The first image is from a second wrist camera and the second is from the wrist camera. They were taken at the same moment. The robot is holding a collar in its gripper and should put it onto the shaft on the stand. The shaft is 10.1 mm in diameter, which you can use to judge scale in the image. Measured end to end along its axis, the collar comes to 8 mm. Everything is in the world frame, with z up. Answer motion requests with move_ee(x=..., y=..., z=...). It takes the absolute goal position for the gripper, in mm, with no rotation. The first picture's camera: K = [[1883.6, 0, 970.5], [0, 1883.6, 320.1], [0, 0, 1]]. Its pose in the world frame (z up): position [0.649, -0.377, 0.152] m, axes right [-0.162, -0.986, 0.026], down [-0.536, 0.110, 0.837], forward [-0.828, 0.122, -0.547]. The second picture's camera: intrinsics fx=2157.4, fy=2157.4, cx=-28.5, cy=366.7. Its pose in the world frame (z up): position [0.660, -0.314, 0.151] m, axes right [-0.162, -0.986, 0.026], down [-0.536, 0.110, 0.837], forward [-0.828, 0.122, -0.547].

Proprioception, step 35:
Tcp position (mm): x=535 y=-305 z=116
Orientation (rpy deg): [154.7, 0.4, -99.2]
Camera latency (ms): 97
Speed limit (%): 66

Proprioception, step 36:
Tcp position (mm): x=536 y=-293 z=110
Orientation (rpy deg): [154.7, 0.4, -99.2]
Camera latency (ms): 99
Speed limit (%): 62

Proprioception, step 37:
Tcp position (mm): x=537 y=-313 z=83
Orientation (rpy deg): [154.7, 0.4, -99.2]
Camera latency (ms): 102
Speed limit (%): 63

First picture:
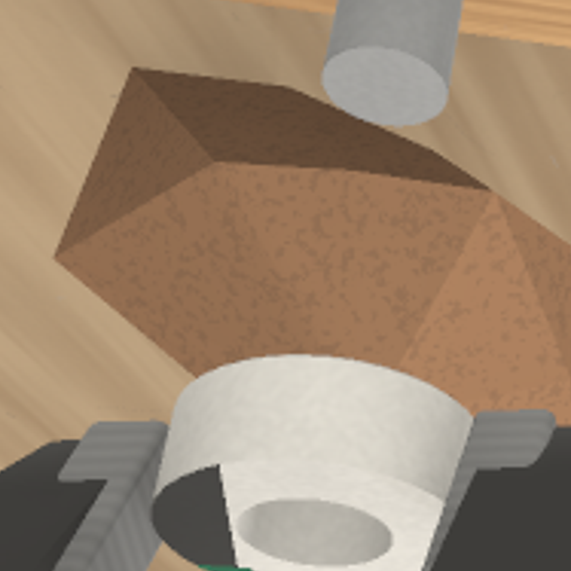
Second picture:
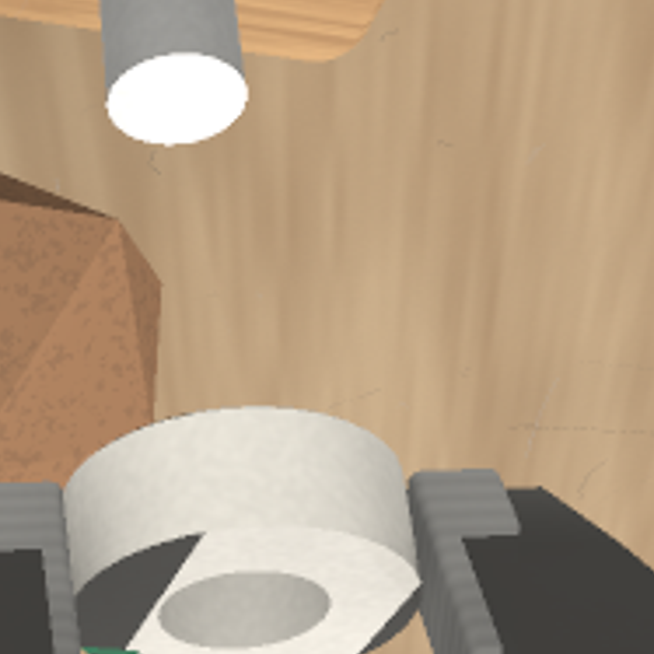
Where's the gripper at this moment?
x=537 y=-313 z=83
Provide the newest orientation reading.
[154.7, 0.4, -99.2]
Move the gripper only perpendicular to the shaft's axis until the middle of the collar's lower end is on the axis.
move_ee(x=537, y=-312, z=83)
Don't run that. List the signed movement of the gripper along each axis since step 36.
x=1 y=-20 z=-27
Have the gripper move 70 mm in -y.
move_ee(x=537, y=-383, z=83)
